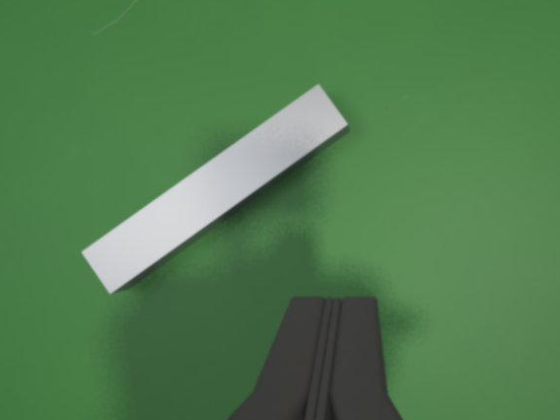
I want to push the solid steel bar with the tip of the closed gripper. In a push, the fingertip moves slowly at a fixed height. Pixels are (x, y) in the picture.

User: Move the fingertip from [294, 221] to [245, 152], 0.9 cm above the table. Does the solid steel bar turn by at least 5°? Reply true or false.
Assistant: true

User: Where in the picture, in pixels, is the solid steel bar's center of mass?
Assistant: [221, 189]

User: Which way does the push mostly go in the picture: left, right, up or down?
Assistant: up
